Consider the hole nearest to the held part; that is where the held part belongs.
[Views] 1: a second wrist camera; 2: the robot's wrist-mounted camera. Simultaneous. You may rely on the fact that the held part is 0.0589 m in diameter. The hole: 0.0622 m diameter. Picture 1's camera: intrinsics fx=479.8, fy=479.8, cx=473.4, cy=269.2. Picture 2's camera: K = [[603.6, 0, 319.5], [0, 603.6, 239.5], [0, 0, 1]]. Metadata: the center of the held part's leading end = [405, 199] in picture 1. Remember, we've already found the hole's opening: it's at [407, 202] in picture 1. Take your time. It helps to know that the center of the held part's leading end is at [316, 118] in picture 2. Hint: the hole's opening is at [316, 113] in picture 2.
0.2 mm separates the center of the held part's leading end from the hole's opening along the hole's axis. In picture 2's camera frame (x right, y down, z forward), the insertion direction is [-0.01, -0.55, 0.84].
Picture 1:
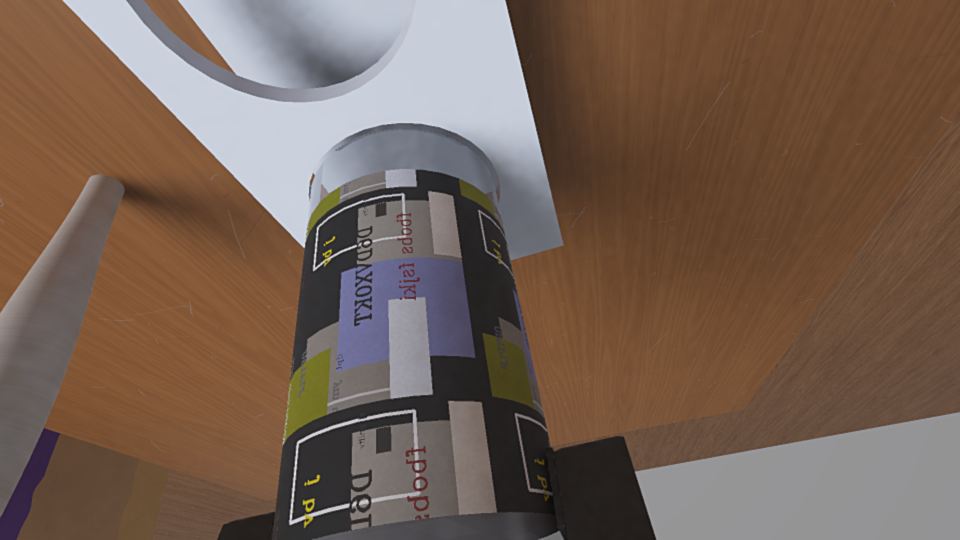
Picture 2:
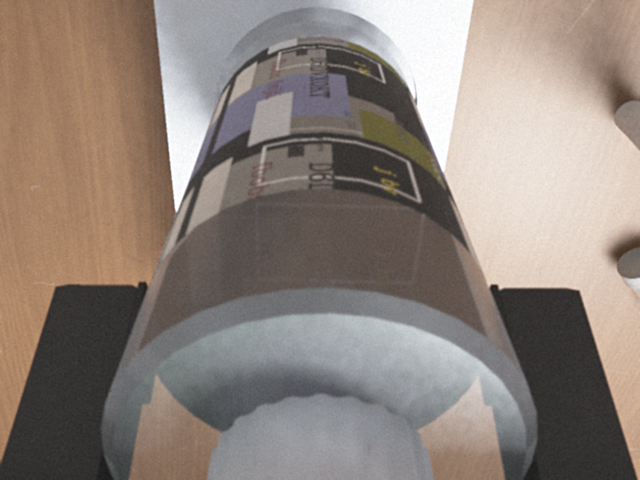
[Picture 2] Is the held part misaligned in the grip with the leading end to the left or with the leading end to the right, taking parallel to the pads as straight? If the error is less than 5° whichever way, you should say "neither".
neither
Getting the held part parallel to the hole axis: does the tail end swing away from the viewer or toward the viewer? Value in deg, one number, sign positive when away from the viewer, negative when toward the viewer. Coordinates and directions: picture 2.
0
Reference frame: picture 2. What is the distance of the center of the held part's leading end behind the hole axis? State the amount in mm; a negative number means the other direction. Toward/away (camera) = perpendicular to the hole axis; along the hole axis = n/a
+1.5
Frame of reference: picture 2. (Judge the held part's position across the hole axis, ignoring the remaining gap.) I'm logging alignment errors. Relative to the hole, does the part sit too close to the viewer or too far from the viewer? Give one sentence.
It sits too far from the viewer.
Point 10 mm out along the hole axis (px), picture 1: [408, 224]
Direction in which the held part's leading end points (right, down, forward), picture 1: [-0.12, -0.80, 0.59]
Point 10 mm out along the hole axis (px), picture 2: [316, 125]
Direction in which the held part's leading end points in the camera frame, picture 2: [-0.01, -0.55, 0.84]
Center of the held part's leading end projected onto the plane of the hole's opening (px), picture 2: [316, 117]
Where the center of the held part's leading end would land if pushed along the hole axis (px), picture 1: [405, 199]
